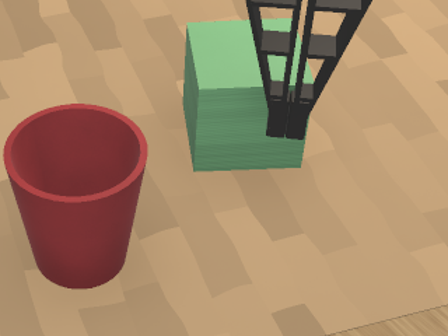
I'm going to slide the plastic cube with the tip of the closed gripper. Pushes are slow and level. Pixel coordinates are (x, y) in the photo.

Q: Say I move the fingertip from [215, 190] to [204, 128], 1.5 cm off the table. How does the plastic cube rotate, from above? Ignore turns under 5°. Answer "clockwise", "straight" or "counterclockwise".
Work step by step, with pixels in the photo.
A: In the photo, it goes mostly up.
The center of mass is at [243, 94]. Projected to the push's height, it's at [241, 115].
The push's line passes left of the center of mass.
Pushing up, left of the center of mass, turns it clockwise.
Answer: clockwise
